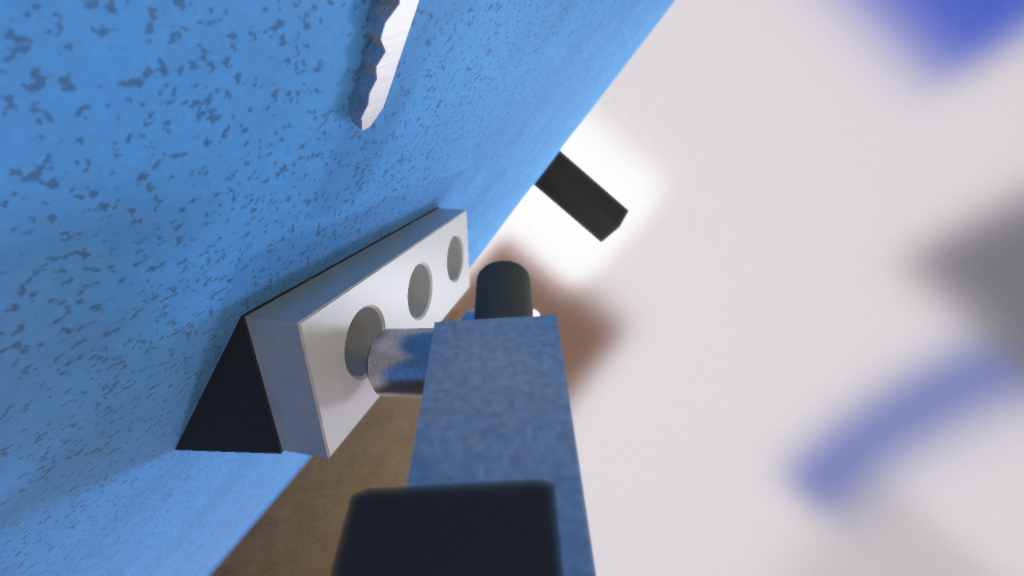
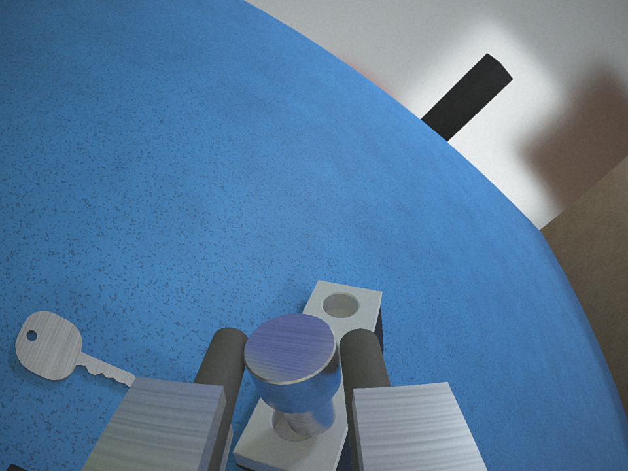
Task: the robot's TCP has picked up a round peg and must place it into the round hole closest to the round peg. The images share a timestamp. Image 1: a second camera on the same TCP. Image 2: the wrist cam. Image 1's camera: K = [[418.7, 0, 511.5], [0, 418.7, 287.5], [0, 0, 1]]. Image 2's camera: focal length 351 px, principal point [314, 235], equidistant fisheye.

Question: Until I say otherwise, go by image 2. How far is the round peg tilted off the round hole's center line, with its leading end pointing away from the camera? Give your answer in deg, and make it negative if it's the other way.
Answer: -1

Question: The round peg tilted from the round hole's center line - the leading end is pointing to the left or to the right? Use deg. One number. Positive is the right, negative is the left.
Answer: 9

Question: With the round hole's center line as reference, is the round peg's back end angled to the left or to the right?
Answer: left

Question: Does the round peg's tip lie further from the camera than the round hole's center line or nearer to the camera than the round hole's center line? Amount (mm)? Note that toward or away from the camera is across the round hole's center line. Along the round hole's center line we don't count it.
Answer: nearer, 1.5 mm

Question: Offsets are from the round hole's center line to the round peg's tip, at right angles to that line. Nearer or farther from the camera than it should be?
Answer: nearer

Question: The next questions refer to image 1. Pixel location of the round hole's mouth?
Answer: [366, 341]

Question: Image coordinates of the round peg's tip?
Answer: [382, 362]

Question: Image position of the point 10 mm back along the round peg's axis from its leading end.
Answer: [417, 362]

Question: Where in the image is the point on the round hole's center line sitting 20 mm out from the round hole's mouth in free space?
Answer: [441, 351]

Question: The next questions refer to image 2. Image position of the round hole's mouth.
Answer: [295, 418]

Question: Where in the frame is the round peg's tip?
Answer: [311, 417]

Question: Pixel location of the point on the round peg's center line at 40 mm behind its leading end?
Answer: [288, 345]

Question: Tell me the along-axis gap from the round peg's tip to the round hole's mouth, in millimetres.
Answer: 3.2 mm

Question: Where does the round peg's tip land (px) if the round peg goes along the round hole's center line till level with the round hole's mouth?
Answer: [312, 421]

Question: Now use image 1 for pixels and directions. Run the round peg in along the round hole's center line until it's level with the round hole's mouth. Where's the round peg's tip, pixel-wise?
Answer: [371, 360]

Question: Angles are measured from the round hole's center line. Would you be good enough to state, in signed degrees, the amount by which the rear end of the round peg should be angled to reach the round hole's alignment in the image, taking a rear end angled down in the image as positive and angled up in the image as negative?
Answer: +6°

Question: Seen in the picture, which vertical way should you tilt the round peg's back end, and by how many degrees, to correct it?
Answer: Down, 6°

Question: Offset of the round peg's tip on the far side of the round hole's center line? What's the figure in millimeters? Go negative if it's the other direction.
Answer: 3.9

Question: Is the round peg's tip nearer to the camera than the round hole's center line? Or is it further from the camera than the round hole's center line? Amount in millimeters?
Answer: further, 3.9 mm
